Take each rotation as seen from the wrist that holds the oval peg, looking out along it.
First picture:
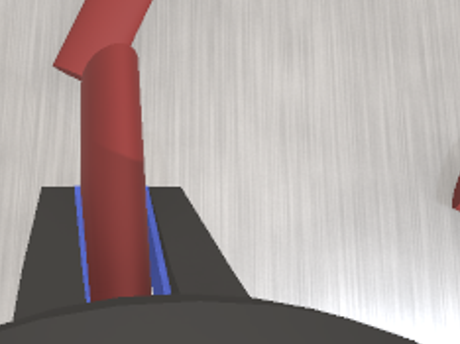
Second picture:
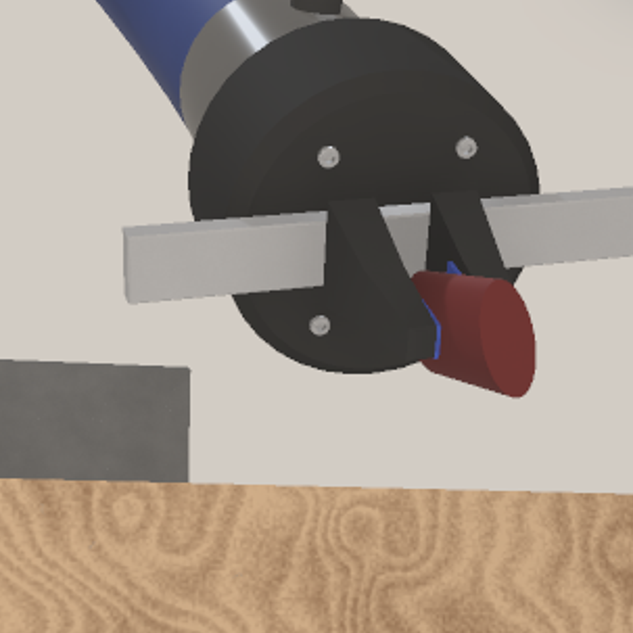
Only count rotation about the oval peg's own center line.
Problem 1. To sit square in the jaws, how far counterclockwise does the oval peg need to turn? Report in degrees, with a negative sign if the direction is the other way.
7

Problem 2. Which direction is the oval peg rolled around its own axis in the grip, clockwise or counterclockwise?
Clockwise
